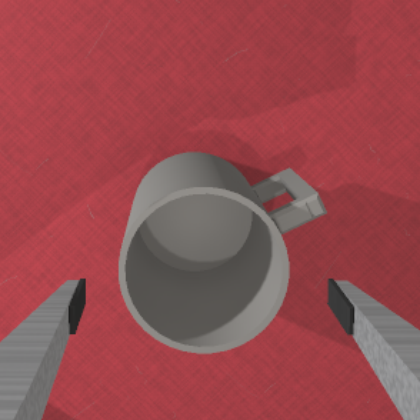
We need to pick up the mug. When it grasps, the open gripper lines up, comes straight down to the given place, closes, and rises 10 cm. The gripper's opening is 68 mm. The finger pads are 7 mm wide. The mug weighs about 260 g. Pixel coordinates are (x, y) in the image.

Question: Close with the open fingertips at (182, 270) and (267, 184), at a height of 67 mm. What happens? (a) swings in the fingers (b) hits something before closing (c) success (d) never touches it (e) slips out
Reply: c
